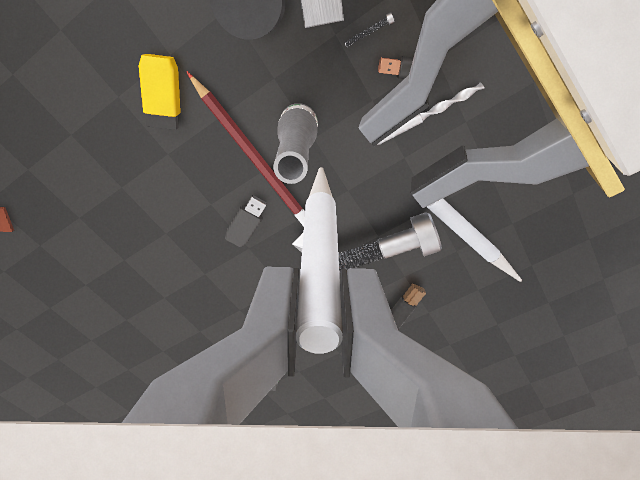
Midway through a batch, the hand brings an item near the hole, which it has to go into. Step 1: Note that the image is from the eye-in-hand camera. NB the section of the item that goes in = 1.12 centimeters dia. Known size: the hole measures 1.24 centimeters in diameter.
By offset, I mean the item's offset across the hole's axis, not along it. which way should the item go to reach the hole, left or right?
left
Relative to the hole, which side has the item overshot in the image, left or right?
Right
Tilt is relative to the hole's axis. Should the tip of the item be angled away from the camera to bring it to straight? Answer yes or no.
yes
